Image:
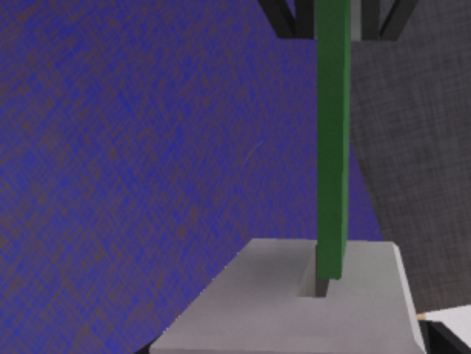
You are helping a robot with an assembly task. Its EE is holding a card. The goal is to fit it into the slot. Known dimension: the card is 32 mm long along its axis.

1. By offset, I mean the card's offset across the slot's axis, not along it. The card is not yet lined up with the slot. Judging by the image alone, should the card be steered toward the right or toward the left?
Toward the left
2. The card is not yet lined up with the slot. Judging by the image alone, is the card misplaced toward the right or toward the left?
Toward the right
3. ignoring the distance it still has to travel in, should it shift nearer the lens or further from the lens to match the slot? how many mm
nearer the lens, 1 mm
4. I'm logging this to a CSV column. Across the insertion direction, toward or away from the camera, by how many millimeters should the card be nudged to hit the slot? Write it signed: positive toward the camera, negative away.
1
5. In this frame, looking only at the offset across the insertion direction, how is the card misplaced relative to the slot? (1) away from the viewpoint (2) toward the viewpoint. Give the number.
1
